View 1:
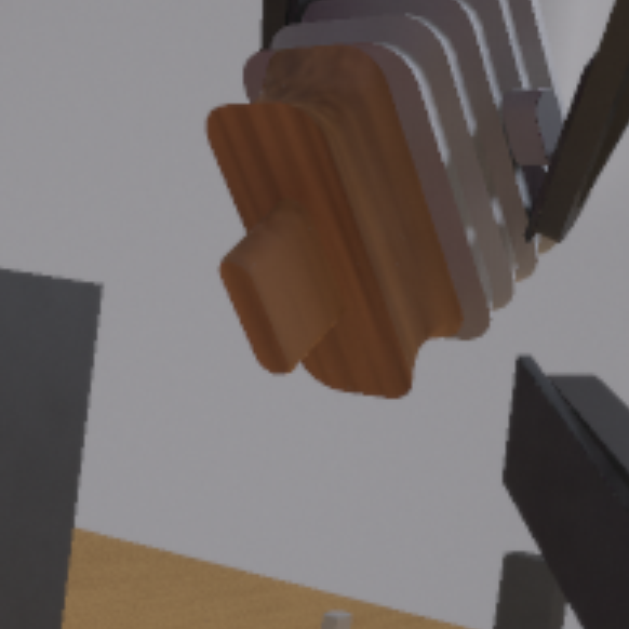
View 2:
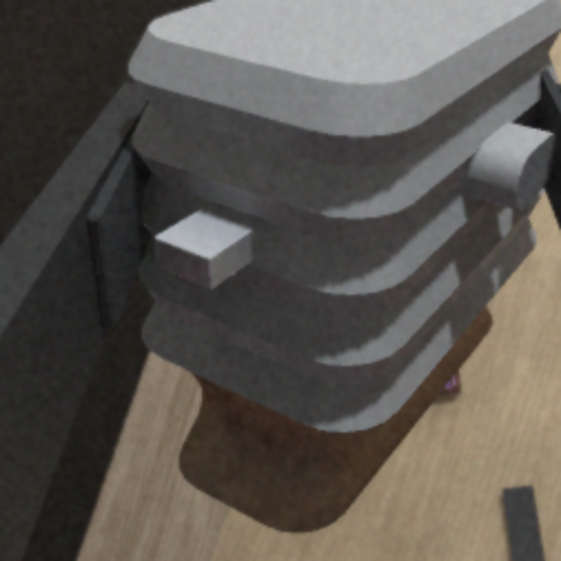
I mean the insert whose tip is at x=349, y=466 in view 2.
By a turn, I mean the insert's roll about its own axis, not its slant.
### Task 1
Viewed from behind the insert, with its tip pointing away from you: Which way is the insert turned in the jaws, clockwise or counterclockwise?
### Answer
clockwise
